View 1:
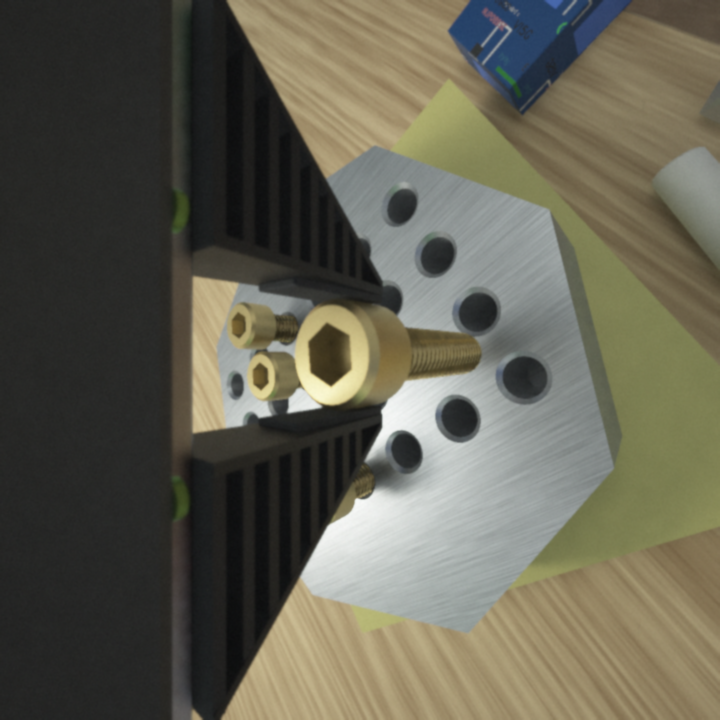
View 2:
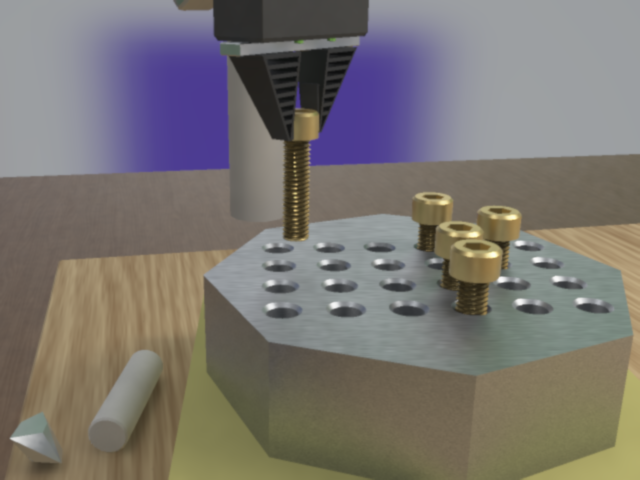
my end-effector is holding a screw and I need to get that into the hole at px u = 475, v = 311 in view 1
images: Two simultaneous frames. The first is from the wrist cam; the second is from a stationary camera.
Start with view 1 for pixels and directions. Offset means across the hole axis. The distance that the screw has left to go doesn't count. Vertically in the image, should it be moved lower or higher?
Higher
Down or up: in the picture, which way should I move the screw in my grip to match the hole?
up
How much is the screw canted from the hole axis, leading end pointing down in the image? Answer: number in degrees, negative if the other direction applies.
-0.2
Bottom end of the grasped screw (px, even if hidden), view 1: [462, 353]
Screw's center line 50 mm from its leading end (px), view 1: [389, 354]
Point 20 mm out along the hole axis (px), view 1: [455, 306]
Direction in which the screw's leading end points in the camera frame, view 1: [0.60, -0.01, 0.80]
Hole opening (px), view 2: [278, 265]
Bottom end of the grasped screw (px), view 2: [295, 237]
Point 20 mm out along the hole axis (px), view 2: [278, 232]
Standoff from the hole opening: 12.4 mm
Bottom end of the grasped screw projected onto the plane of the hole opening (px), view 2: [295, 257]
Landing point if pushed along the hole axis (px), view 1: [474, 353]
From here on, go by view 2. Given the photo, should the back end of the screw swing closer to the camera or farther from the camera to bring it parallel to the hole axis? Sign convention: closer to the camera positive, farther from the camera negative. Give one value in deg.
0.2
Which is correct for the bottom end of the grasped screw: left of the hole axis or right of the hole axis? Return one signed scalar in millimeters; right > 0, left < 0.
9.6
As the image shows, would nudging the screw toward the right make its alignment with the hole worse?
Yes
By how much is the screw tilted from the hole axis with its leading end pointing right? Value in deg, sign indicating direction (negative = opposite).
-0.1
